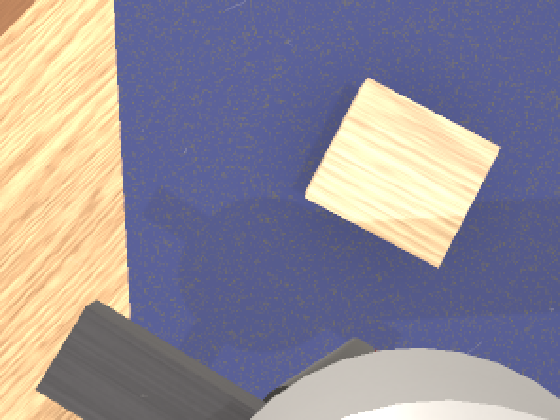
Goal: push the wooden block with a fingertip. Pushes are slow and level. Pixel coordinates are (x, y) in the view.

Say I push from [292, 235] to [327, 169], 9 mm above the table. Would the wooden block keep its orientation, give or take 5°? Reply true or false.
false
